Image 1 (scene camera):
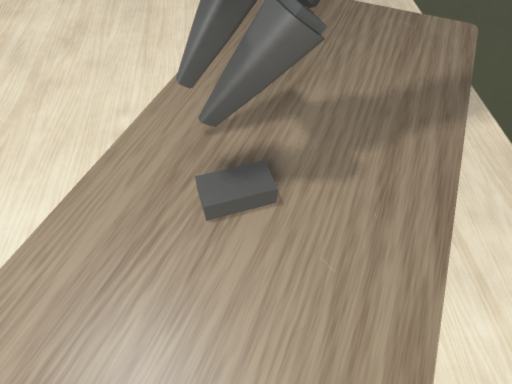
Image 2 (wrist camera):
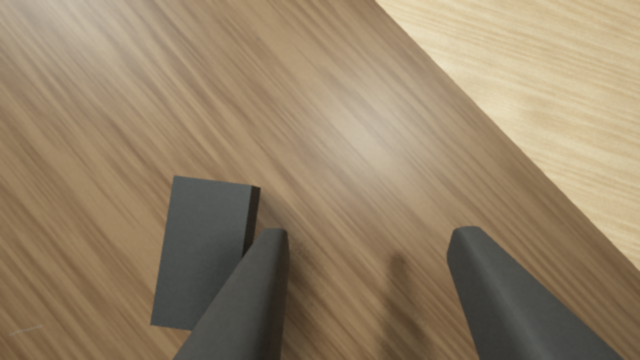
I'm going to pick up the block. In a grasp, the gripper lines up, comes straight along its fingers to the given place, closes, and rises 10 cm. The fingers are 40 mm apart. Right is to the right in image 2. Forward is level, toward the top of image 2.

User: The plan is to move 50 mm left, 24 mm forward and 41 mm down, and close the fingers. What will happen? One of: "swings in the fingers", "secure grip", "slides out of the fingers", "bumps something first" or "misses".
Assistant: secure grip

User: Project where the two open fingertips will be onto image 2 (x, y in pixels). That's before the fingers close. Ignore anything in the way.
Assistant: (171, 166) and (276, 165)
